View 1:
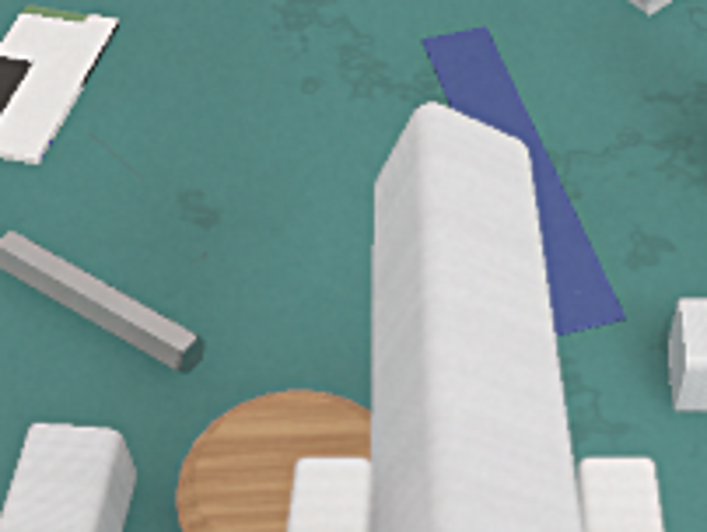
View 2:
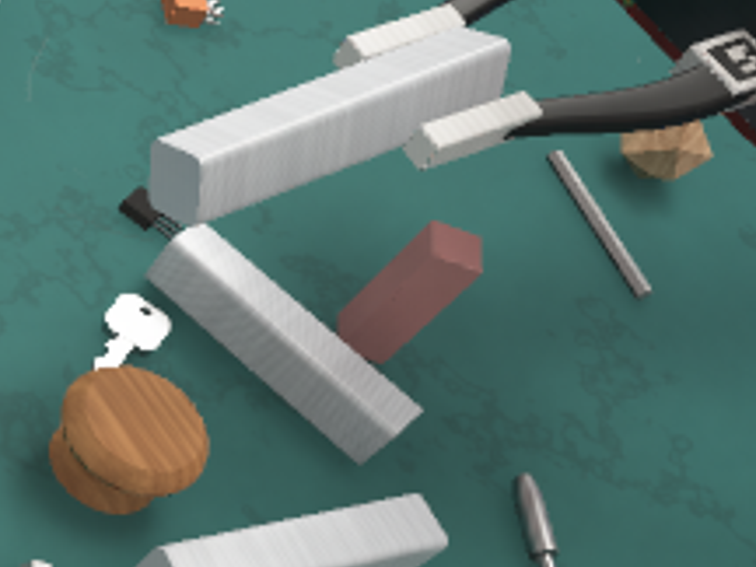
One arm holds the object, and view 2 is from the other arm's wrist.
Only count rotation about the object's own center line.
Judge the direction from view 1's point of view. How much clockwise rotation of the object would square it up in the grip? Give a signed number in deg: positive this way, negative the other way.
-28

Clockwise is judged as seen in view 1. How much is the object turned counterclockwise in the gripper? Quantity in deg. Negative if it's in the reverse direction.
-28

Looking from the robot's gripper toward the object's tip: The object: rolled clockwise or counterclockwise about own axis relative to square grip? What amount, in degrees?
28° clockwise
